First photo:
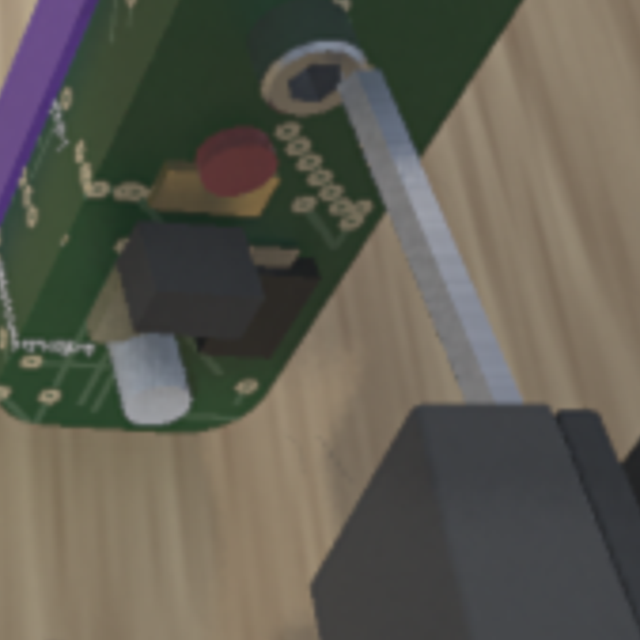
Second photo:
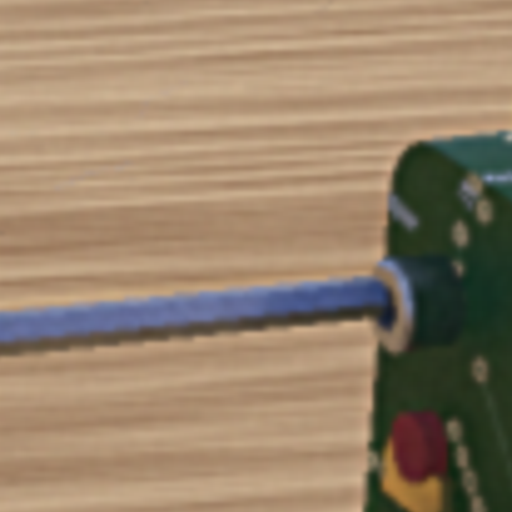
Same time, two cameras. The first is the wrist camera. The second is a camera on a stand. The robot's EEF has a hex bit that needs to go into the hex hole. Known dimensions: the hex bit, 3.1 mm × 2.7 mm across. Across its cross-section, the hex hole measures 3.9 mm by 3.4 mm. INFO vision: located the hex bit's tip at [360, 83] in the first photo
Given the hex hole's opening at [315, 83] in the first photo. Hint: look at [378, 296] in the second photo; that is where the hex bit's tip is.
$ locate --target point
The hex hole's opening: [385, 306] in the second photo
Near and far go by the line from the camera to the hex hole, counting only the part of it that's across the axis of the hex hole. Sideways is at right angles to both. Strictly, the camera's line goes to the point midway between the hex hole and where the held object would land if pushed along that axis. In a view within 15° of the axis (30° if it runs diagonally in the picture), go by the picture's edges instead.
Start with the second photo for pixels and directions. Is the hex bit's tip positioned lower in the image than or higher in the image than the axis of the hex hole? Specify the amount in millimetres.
Higher, 0.8 mm
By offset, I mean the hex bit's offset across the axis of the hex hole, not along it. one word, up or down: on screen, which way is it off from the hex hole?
up
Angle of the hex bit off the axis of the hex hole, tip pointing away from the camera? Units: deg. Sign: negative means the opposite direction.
1
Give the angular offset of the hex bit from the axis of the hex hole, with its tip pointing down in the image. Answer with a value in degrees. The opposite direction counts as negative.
1
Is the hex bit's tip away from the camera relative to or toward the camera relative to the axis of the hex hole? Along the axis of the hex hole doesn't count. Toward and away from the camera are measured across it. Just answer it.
Toward
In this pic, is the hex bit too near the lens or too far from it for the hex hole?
Too near
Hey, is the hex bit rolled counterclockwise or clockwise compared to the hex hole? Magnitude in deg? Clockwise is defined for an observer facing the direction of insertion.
Counterclockwise, 6°
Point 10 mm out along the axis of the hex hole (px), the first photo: [355, 192]
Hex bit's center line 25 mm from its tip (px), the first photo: [483, 376]
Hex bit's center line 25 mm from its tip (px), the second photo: [58, 328]
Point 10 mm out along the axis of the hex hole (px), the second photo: [260, 323]
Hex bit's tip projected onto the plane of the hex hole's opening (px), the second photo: [399, 293]
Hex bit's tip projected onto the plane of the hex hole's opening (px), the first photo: [353, 66]
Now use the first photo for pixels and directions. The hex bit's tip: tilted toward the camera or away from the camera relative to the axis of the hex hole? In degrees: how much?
Away, 1°
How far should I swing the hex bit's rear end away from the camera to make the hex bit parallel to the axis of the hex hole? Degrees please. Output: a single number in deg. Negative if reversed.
1
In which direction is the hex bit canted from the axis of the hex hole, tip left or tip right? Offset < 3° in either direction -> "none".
none
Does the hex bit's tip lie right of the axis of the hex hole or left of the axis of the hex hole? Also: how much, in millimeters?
Right, 2.5 mm
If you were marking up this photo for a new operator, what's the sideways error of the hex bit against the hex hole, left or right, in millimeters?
Right, 2.5 mm
